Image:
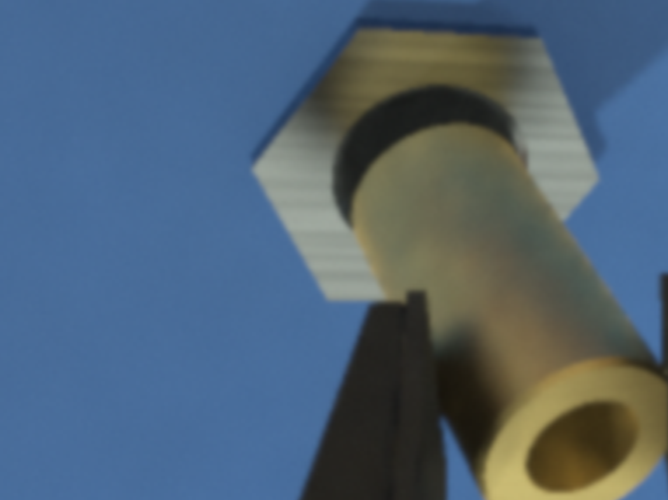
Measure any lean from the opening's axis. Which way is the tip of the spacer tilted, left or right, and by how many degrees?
Left, 8 degrees

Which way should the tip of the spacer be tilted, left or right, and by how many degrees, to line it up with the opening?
Right, 8 degrees

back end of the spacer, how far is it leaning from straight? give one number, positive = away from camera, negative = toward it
+8°

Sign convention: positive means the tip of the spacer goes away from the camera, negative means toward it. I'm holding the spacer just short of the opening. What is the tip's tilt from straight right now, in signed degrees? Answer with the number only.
-8

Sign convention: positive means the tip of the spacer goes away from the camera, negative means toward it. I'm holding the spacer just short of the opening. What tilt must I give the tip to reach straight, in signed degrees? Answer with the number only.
8

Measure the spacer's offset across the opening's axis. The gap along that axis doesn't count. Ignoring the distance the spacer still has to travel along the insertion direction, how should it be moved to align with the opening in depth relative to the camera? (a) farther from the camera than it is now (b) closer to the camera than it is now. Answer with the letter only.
b

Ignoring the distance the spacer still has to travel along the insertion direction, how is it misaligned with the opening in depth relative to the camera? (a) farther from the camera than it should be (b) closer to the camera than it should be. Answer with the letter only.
a
